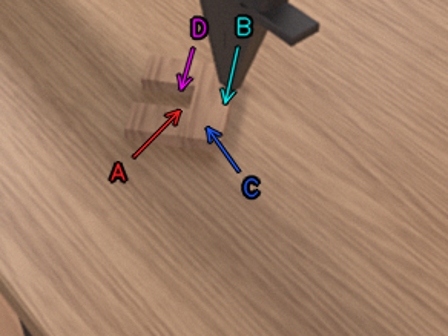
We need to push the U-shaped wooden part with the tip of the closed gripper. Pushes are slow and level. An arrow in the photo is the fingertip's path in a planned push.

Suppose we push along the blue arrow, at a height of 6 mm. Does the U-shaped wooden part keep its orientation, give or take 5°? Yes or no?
Yes
